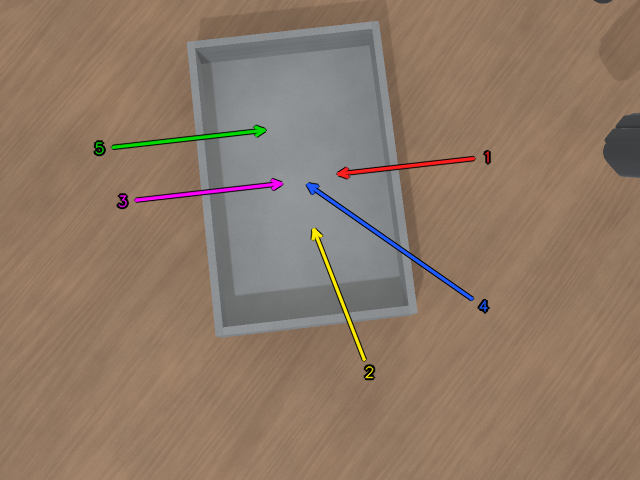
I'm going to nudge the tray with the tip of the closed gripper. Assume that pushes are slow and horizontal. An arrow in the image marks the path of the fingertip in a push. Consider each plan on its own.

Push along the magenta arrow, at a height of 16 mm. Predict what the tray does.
It slides along with almost no turn.

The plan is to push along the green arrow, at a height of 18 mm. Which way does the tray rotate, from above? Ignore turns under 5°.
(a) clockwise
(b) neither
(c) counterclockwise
a

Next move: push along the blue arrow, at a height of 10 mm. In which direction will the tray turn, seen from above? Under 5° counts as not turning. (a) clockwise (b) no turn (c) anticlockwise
a
